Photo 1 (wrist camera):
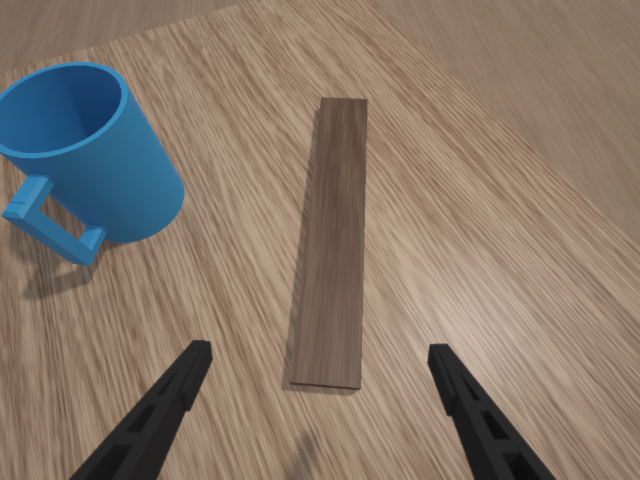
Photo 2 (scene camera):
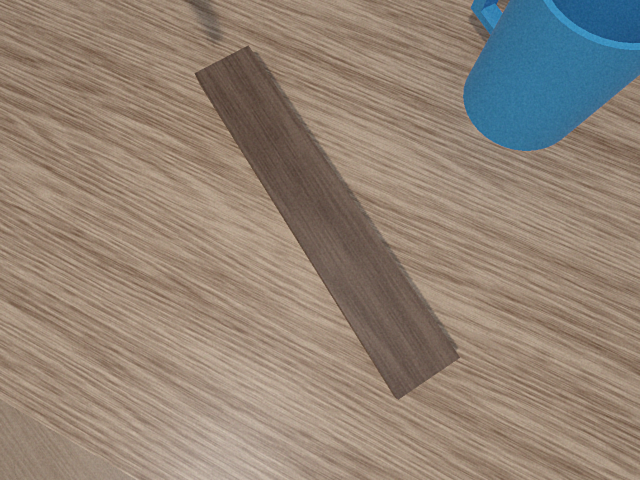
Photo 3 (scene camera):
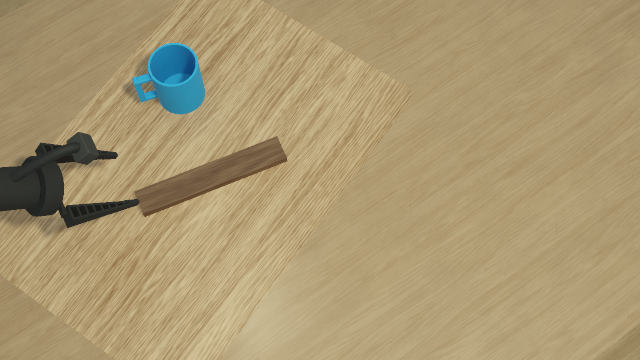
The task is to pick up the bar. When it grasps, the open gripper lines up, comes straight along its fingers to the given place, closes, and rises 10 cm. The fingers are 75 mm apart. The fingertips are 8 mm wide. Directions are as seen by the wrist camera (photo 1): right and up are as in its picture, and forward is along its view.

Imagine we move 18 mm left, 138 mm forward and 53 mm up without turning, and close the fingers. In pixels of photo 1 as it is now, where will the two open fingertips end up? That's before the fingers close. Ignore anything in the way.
[244, 220] and [346, 221]

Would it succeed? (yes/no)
no

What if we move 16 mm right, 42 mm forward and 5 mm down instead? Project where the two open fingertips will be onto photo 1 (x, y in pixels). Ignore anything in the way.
[273, 331] and [435, 333]

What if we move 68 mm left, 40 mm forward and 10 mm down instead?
[90, 345] and [252, 347]

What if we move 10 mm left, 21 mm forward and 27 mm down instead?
[203, 399] and [387, 403]

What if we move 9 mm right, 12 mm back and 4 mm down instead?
[230, 374] and [470, 378]

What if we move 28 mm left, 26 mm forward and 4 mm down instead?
[164, 341] and [341, 343]

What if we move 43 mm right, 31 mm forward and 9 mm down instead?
[331, 348] and [504, 350]

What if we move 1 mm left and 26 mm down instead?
[208, 422] and [424, 426]

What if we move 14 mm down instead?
[211, 390] and [427, 394]
